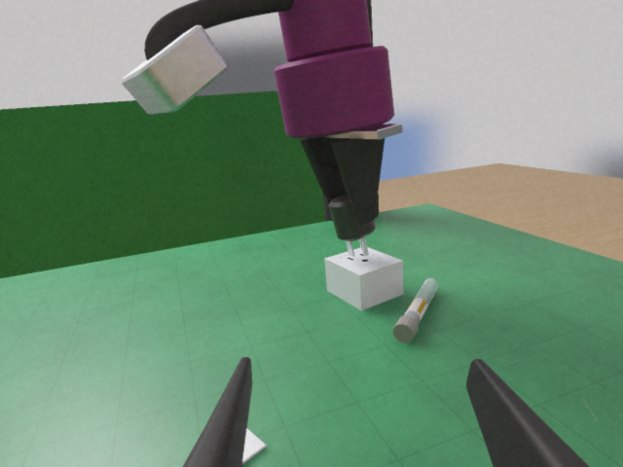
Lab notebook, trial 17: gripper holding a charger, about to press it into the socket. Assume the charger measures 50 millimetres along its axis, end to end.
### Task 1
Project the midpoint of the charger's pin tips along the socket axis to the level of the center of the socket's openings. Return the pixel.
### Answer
[362, 258]

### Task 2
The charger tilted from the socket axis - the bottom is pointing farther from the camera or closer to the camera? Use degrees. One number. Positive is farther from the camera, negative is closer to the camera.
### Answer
1

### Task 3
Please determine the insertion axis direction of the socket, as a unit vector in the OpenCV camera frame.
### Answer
[0.08, 0.95, 0.29]

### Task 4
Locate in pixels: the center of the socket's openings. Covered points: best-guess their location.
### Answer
[360, 258]

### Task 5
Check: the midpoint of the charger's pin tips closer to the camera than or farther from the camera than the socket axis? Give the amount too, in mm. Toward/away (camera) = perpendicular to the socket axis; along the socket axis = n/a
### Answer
Unclear from this view: probably between 2.0 mm closer and 8.0 mm farther. A closer look or another angle would help.

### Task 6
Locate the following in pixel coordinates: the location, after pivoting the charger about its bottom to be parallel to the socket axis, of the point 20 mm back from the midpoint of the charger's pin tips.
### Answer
[360, 230]

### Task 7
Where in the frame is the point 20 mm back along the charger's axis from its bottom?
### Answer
[356, 231]

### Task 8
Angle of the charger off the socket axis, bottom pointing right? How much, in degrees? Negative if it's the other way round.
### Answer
11

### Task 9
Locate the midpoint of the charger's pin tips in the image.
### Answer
[361, 254]

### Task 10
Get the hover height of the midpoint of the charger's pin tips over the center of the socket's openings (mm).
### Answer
3.6

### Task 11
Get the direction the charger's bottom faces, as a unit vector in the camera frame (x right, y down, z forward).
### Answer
[0.26, 0.92, 0.28]
